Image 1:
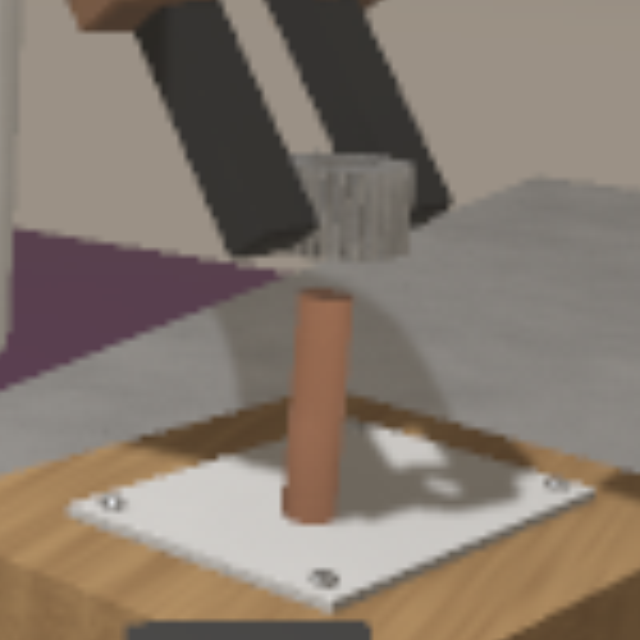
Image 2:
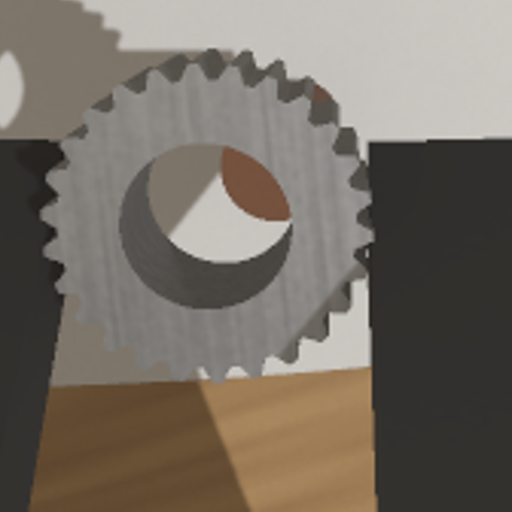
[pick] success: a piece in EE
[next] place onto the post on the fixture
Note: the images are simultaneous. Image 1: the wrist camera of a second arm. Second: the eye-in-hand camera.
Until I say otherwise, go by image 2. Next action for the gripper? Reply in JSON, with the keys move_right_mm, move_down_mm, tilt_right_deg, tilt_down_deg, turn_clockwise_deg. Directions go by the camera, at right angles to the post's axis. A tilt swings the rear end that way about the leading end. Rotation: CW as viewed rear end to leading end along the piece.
{"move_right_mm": 3.7, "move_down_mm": -0.8, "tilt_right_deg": -1, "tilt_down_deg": -1, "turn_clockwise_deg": 0}
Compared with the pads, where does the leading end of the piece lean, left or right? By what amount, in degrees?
Right, 1 degree
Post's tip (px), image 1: (326, 294)
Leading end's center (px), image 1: (340, 248)
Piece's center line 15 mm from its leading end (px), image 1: (344, 163)
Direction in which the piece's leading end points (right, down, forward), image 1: [-0.04, 0.99, 0.13]
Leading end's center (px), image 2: (223, 190)
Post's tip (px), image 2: (275, 168)
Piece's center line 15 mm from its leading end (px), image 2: (205, 226)
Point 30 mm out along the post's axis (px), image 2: (244, 231)
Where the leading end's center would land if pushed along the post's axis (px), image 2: (232, 177)
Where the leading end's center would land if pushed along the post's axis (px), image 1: (336, 291)
